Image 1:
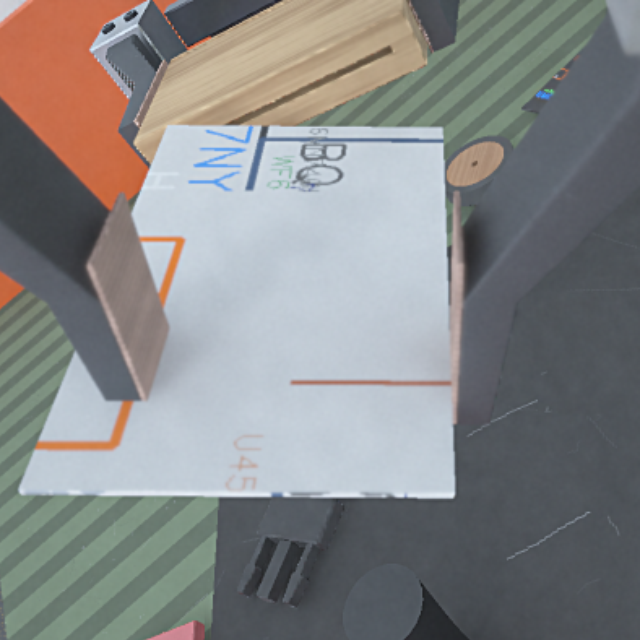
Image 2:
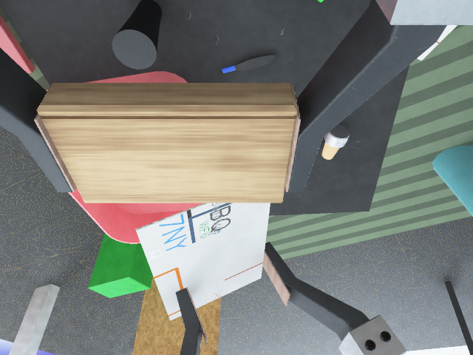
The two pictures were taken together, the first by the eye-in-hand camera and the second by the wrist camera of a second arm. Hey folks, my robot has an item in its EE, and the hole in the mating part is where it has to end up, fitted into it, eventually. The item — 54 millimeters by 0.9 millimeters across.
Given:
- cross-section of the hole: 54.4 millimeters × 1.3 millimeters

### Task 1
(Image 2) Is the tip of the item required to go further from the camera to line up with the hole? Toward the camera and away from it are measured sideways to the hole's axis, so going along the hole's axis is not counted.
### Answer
no

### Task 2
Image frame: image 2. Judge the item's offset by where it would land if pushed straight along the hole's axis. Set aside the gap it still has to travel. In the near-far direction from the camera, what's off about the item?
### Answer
It's too far from the camera.

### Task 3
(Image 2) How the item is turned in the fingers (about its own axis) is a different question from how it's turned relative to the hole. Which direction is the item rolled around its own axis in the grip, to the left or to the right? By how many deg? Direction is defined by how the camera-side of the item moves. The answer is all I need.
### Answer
right, 1°

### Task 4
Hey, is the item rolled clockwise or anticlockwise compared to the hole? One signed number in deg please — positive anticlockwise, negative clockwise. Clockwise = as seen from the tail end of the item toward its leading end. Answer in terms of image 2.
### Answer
-26

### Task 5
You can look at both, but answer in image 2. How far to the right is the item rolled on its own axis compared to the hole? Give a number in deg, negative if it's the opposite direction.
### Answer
26
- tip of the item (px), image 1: x=305, y=128
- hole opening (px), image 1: x=274, y=105
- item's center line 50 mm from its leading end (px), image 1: x=273, y=299
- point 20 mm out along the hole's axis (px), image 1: x=261, y=159
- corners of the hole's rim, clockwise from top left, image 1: x=170, y=151, x=385, y=49, x=388, y=55, x=174, y=156
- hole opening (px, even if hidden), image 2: x=185, y=189
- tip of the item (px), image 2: x=208, y=202
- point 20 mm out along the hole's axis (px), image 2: x=190, y=223
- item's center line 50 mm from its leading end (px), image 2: x=214, y=266
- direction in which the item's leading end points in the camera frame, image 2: [0.00, -0.66, -0.75]
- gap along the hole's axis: 10.1 mm
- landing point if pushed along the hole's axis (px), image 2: x=206, y=184
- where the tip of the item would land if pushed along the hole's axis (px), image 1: x=310, y=101

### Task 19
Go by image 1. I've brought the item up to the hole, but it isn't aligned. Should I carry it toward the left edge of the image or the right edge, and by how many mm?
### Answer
The left edge, 6.9 mm
